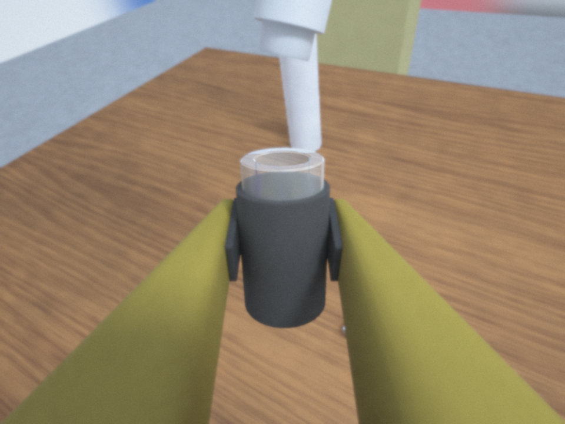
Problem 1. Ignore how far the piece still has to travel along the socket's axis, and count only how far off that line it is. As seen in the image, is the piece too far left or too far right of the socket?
Too far right
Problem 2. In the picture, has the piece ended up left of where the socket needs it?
No
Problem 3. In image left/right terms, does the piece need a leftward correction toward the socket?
Yes
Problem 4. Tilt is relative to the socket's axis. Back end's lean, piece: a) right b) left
a
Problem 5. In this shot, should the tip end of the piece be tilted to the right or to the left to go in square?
It should be tilted to the right.
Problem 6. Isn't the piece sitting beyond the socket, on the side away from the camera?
Yes
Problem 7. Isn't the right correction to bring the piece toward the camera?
Yes
